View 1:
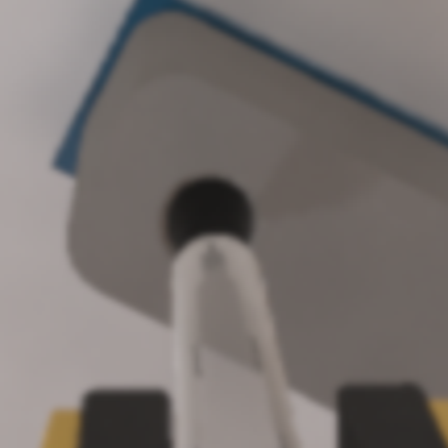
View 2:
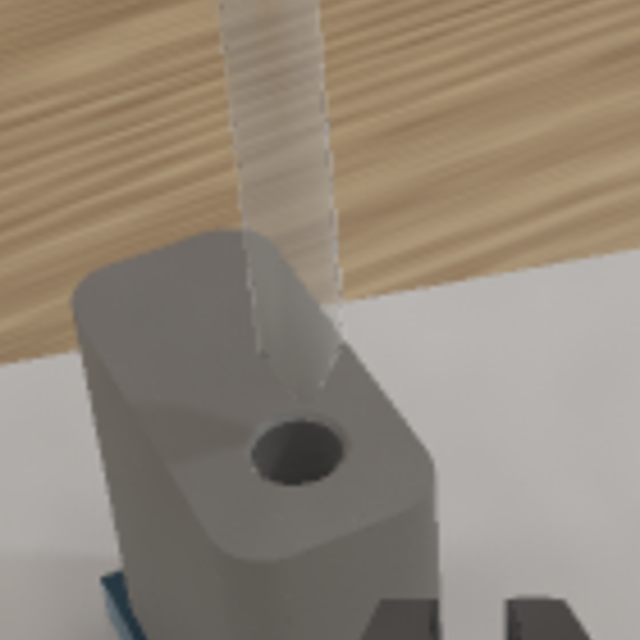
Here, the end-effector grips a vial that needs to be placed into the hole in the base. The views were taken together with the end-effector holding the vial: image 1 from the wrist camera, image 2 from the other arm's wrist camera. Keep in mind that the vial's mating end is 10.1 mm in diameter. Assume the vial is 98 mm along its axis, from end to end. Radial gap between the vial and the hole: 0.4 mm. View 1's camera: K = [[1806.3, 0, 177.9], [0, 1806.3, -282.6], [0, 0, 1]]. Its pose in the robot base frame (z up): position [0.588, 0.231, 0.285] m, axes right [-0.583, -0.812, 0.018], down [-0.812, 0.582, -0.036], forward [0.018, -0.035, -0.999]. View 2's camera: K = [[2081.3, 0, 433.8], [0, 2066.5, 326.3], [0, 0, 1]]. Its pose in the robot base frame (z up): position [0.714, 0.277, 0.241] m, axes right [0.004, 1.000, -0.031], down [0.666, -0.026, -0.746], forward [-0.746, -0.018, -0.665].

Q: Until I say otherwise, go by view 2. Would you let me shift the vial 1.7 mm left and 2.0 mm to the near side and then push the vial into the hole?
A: Yes. It's already straight, so go ahead.
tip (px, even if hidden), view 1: (213, 259)
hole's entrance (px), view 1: (210, 223)
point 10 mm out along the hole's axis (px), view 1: (213, 244)
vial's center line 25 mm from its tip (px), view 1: (222, 325)
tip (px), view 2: (306, 395)
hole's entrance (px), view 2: (296, 447)
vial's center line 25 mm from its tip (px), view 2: (290, 230)
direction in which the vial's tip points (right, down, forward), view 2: [0.03, 0.75, 0.66]
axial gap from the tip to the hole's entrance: 6.3 mm
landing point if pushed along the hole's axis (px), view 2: (310, 434)
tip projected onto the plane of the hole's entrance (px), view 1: (211, 245)
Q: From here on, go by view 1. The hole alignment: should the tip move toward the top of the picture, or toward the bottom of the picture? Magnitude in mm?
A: 2.7 mm up
